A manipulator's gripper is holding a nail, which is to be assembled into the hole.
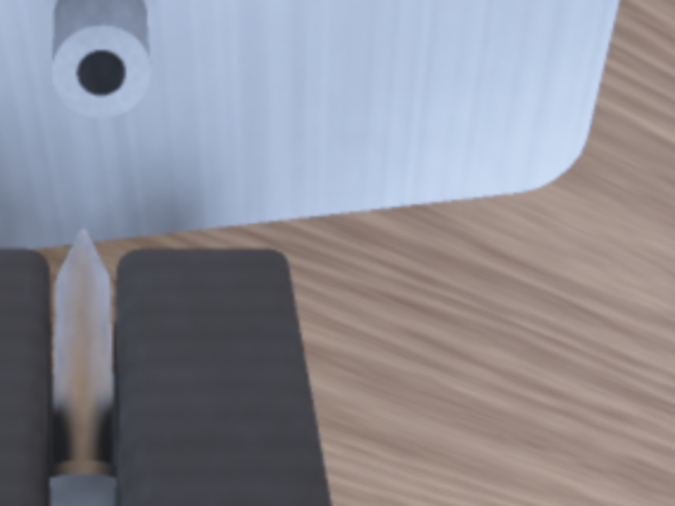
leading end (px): [83, 232]
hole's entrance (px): [101, 73]
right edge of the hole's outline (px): [126, 72]
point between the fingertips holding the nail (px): [83, 398]
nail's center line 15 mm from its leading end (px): [83, 369]
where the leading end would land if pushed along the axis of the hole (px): [83, 66]
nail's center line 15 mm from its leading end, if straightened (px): [83, 369]

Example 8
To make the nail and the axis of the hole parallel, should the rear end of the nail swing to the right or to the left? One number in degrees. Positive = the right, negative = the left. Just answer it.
0

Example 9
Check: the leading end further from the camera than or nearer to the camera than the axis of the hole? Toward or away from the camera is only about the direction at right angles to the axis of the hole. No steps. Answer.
nearer

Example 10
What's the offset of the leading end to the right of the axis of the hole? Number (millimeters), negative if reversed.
-1.6
